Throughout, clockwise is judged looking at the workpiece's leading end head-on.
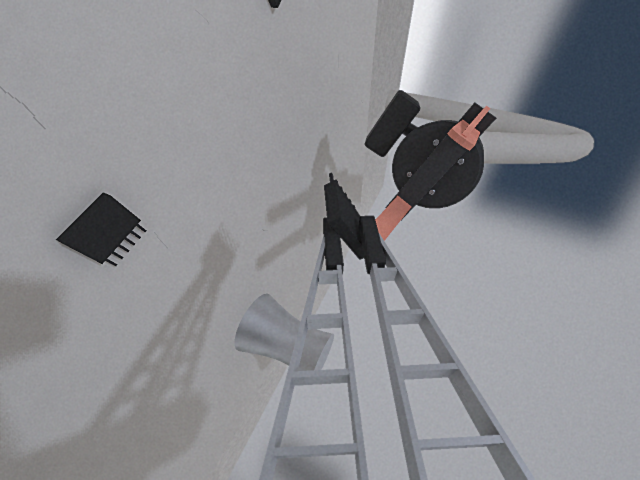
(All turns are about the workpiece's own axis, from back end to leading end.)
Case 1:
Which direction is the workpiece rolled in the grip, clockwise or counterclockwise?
Clockwise
